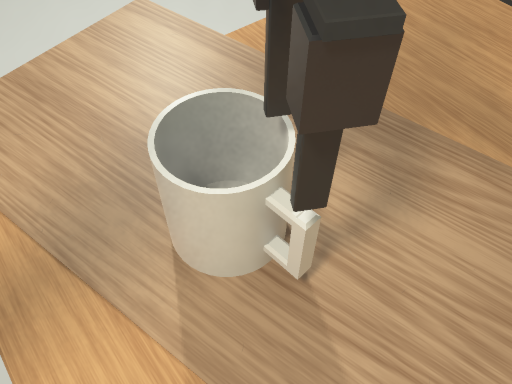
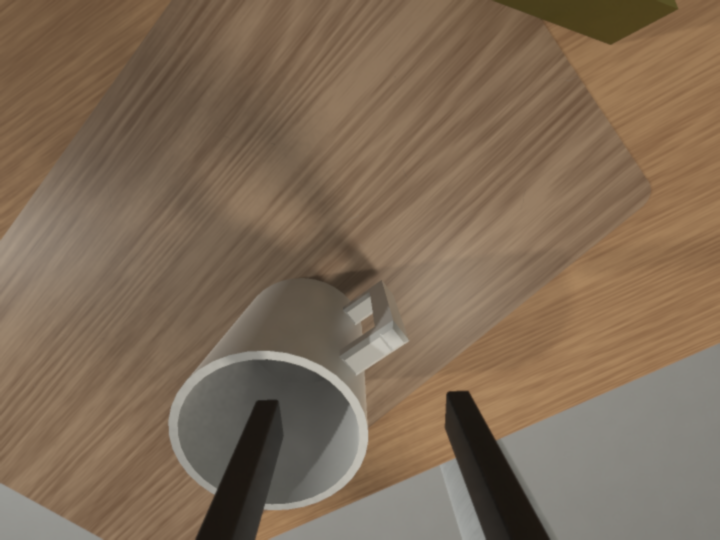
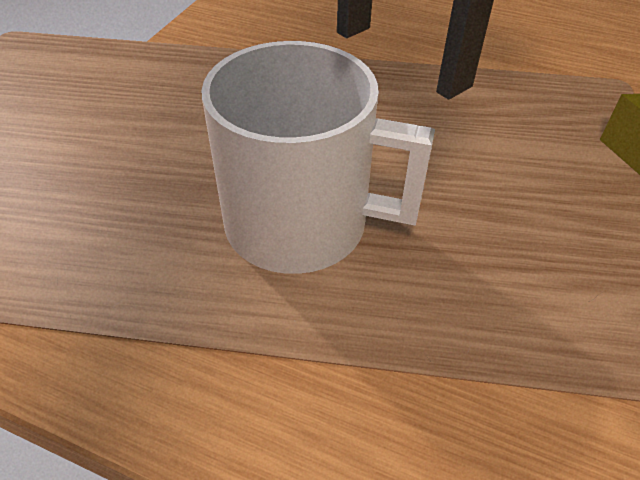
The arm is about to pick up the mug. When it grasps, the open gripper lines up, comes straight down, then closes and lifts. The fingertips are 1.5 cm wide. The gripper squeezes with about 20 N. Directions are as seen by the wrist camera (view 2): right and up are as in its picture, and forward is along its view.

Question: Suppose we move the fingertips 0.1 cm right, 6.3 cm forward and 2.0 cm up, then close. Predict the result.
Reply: A finger hits the mug on the way in.
